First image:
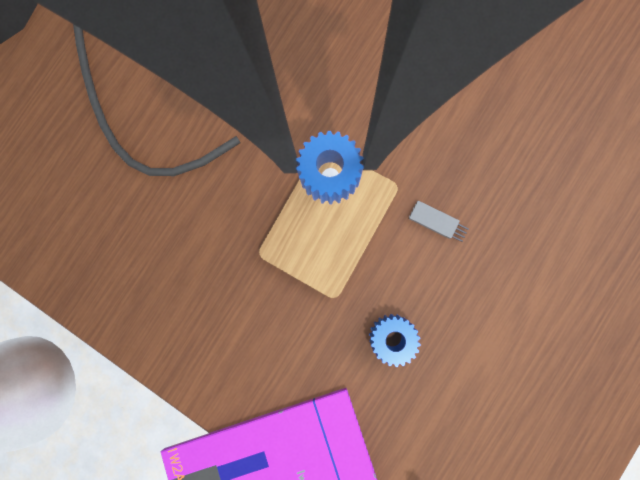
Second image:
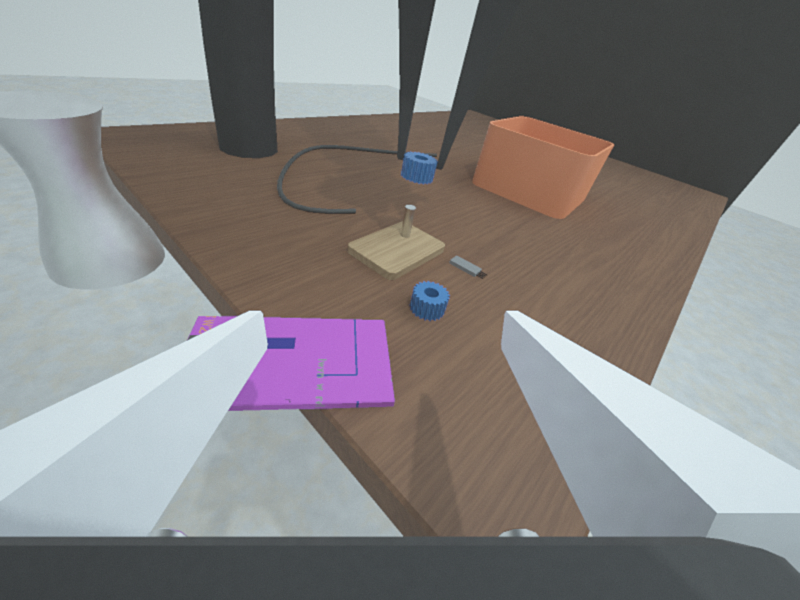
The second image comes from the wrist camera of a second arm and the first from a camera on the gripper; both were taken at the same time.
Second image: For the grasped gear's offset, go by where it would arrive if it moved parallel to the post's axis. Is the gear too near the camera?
Yes

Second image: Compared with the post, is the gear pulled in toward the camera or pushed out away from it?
Pulled in

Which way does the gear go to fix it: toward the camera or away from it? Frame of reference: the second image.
Away from the camera, 6.7 mm.
